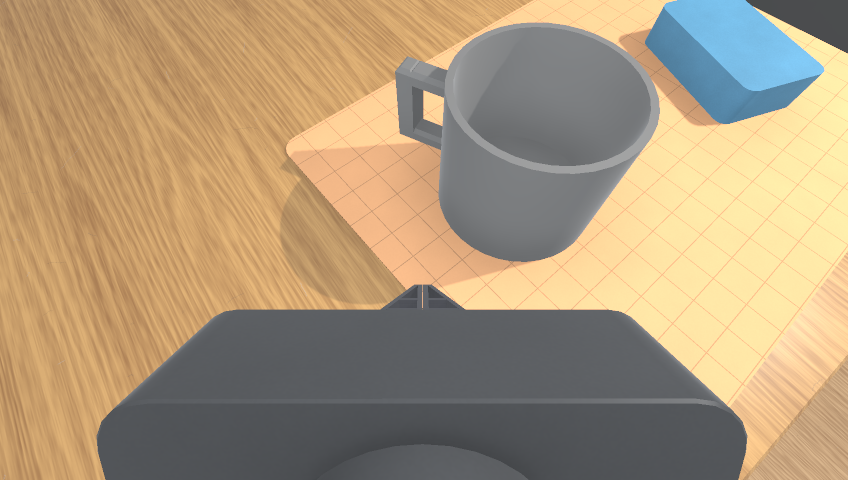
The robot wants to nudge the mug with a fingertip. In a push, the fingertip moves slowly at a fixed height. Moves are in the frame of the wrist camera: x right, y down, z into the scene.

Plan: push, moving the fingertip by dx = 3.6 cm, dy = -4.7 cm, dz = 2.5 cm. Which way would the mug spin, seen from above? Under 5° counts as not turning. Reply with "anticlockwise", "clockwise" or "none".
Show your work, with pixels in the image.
The push goes from (422, 291) to (496, 189).
In the image, it goes mostly up.
The center of mass is at (515, 155).
The push's line passes through the center of mass.
Pushing up, through the center of mass, slides it with almost no turn.
Answer: none

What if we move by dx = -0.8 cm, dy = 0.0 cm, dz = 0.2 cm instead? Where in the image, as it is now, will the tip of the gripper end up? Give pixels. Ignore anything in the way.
(404, 291)

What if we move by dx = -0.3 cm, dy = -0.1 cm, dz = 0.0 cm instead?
(415, 290)

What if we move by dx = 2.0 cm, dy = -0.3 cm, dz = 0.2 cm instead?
(468, 285)

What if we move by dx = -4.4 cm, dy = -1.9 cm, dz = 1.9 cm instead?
(331, 247)

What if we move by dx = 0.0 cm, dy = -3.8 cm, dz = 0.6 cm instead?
(422, 204)

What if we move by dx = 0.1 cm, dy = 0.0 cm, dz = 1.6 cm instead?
(425, 287)

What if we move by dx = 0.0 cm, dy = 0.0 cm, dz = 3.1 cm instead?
(423, 284)
